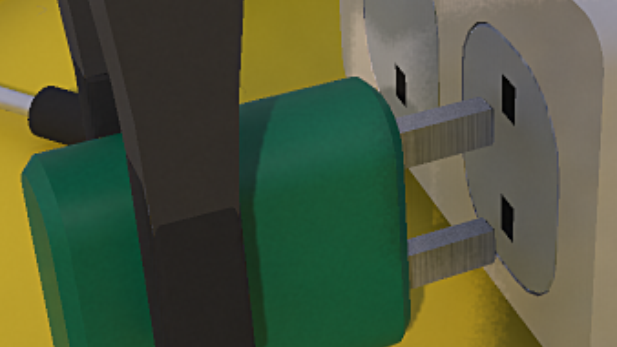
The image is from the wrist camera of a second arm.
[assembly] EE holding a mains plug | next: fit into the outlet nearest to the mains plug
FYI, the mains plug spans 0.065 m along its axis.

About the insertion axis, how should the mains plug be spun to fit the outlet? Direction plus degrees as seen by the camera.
CW 2°
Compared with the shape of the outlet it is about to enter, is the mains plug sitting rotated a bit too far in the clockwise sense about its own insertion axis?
No
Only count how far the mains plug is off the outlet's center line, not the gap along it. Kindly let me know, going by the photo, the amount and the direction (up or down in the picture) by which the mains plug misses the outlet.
Down, 2.3 mm
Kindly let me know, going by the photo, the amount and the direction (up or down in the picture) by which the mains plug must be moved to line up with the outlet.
Up, 2.3 mm
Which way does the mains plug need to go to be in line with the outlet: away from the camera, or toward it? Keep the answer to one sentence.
It needs to go toward the camera.
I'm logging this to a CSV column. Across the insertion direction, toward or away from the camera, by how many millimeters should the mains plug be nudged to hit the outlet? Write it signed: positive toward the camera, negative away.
1.7
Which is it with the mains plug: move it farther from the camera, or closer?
Move it closer to the camera, 1.7 mm.
